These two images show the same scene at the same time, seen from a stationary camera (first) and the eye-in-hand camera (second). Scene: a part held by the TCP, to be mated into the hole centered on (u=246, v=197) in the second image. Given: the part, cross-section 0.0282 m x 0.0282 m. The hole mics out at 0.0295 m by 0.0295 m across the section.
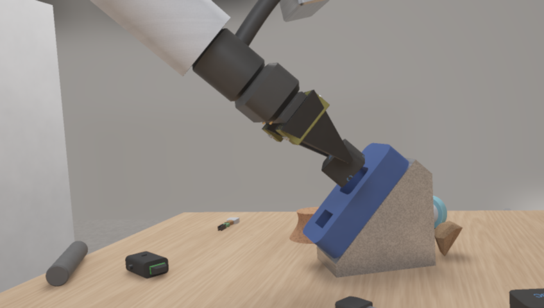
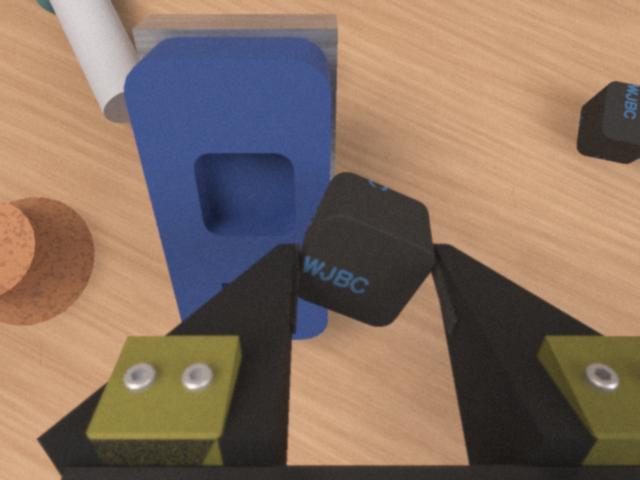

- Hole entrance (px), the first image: [353, 179]
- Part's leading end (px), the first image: [353, 171]
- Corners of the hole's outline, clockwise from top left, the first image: [357, 165], [369, 168], [349, 195], [338, 190]
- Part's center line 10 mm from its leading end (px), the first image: [343, 163]
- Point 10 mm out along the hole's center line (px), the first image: [345, 172]
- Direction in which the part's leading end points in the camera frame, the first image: [0.77, 0.64, 0.05]
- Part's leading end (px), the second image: [364, 227]
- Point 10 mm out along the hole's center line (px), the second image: [242, 215]
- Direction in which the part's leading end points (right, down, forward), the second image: [0.12, -0.58, 0.81]
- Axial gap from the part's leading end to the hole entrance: 17 mm
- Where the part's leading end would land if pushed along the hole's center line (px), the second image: [359, 195]
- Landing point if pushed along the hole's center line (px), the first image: [368, 183]

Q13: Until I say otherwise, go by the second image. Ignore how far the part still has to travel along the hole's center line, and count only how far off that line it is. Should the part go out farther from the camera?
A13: Yes

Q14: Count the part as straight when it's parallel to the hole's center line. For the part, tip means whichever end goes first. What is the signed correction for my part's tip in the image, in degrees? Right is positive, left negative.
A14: -7°

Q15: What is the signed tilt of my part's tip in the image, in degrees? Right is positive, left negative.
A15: 7°

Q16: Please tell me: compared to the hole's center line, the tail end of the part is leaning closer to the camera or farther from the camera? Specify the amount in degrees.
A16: 1 degree closer

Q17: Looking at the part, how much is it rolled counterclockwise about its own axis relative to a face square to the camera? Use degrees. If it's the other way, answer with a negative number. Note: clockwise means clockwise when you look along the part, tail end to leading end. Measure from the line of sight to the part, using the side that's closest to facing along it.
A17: -22

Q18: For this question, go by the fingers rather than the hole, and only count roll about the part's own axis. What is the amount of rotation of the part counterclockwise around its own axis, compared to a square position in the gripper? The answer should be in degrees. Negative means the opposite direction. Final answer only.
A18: -22

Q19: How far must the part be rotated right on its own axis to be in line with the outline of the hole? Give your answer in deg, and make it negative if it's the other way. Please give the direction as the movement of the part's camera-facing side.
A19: -22

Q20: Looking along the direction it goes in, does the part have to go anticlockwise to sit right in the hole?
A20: Yes

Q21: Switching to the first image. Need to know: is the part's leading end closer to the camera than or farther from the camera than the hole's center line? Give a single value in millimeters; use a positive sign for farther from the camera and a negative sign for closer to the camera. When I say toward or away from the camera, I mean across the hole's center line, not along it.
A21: -34
